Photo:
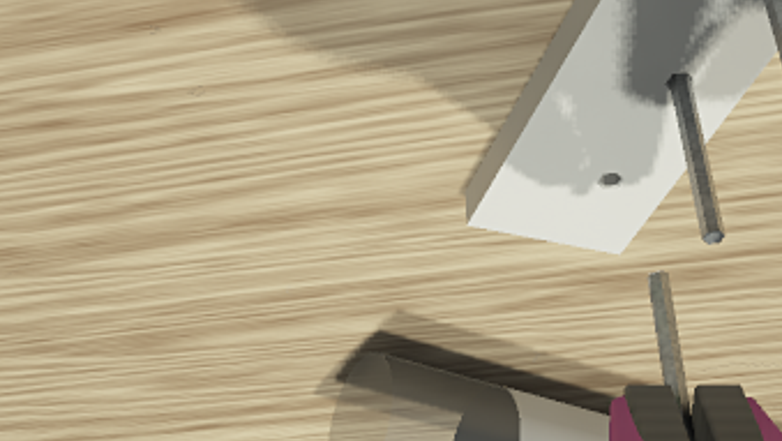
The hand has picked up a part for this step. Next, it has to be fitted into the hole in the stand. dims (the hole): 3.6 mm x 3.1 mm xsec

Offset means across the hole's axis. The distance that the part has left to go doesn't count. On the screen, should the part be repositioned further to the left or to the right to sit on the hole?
It should be repositioned further to the left.
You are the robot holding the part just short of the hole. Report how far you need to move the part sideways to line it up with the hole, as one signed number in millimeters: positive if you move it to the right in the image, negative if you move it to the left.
-5 mm
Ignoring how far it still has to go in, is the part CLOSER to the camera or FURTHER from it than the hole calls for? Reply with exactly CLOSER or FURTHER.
CLOSER
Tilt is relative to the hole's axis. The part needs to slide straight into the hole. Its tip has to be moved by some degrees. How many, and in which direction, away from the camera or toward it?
15.7 degrees, away from the camera.
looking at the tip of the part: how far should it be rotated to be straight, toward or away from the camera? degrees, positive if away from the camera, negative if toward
+15.7°
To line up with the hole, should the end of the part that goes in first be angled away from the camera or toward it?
away
